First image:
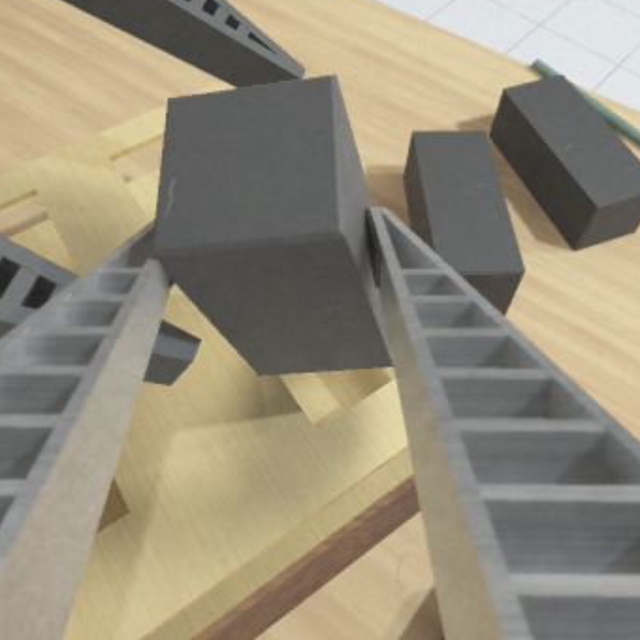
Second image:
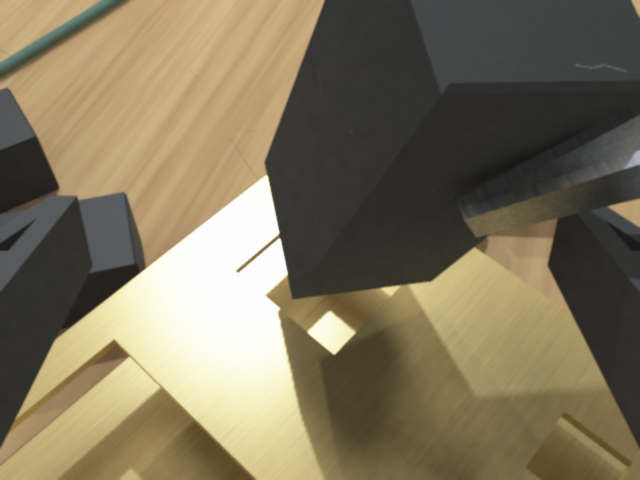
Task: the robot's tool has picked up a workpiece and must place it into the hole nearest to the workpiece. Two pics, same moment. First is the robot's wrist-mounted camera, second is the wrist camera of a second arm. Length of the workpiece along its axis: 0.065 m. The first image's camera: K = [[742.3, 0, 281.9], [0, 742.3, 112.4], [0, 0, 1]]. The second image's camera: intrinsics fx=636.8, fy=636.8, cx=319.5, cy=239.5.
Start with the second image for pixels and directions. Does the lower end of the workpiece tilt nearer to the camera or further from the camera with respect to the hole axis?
further
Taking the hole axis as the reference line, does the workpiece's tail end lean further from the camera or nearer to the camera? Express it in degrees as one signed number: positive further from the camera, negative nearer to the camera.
-9
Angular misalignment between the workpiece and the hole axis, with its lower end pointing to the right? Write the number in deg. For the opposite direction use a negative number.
-14
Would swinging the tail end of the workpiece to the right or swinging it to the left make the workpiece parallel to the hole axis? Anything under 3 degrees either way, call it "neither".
left
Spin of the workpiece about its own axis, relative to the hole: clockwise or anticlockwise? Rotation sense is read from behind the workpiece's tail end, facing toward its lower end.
clockwise
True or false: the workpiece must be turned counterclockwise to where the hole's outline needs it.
True
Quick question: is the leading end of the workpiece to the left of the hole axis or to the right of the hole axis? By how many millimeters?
right, 3 mm
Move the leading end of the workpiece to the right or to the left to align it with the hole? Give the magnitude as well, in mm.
left, 3 mm
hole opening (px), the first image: (331, 345)
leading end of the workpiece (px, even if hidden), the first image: (323, 306)
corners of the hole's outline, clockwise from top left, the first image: (247, 328), (344, 271), (419, 362), (316, 431)
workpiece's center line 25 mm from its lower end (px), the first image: (300, 262)
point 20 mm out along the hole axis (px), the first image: (337, 302)
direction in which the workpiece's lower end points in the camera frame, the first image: [0.22, 0.56, 0.80]
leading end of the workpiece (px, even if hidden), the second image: (346, 223)
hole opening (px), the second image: (327, 268)
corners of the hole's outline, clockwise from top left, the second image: (234, 270), (322, 196), (419, 266), (334, 354)
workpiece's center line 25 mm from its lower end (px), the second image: (391, 160)
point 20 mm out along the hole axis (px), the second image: (333, 216)
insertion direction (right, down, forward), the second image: [-0.05, 0.57, 0.82]
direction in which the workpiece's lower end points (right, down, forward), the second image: [-0.26, 0.39, 0.88]
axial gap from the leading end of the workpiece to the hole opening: 21 mm
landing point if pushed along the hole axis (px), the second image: (338, 278)
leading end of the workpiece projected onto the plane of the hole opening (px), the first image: (319, 351)
